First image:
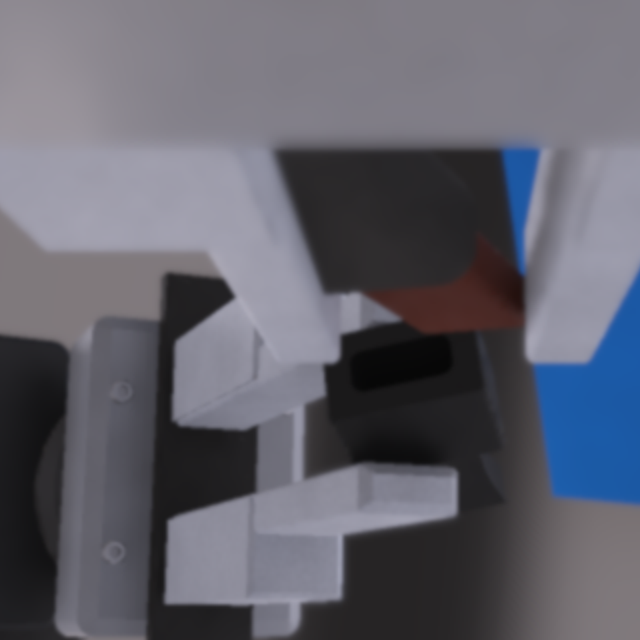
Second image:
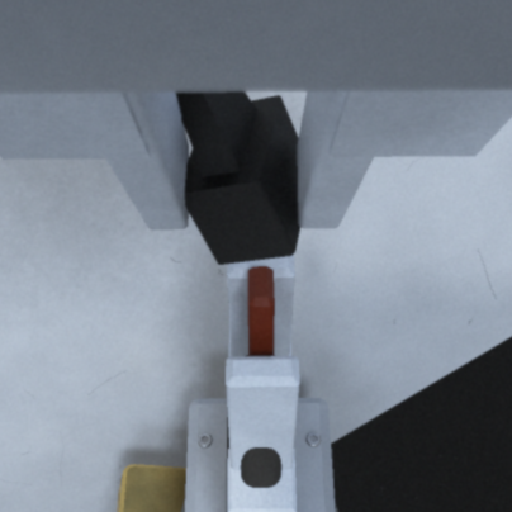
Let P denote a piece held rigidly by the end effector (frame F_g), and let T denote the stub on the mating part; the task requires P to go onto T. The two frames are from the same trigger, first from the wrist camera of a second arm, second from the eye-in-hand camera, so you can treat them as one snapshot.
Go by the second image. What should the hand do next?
Swing the piece's tail end 21 degrees right and 6 degrees away from the camera, pivoting on its leading end. Turn it 13 degrees counterclockwise, as seen from its tail end. Move the piece 1.1 mm left and 20.8 mm away from the camera. Then slide it straight on.
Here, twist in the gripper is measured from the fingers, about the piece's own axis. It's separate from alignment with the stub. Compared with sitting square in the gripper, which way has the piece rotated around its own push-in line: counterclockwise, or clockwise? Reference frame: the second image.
It has rotated clockwise, by 12 degrees.
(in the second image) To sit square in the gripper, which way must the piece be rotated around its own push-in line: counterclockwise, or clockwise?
It must be rotated counterclockwise, by 12 degrees.
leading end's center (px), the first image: (400, 362)
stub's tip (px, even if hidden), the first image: (477, 307)
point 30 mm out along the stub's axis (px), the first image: (540, 356)
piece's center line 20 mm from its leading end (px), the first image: (429, 430)
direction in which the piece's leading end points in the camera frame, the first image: [-0.20, -0.53, -0.83]
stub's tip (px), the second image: (261, 281)
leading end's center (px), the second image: (266, 216)
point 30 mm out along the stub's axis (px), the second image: (261, 165)
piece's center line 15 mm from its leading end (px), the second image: (236, 153)
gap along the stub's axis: 32.2 mm
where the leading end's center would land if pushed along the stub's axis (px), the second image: (265, 346)
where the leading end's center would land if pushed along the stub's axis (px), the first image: (309, 314)
